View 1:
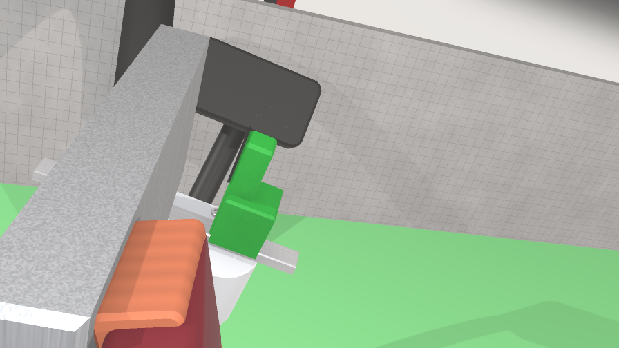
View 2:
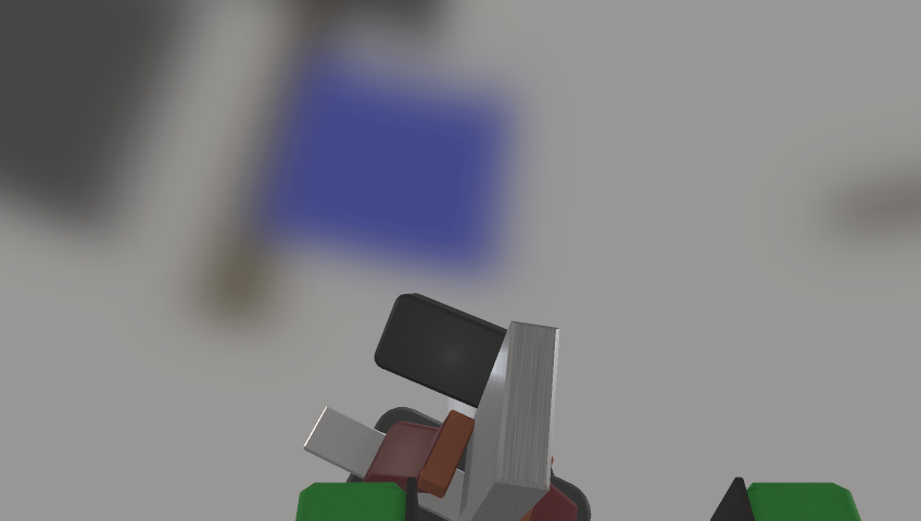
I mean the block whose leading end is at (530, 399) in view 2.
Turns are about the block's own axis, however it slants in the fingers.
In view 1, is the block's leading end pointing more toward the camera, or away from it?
Away
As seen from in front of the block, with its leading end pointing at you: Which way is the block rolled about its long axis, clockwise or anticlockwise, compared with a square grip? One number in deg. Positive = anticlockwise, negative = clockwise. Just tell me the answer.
17
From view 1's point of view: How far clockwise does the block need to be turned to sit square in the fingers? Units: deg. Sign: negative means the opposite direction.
-17
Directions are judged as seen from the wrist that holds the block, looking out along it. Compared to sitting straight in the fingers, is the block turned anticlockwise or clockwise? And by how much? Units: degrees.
Clockwise, 17°
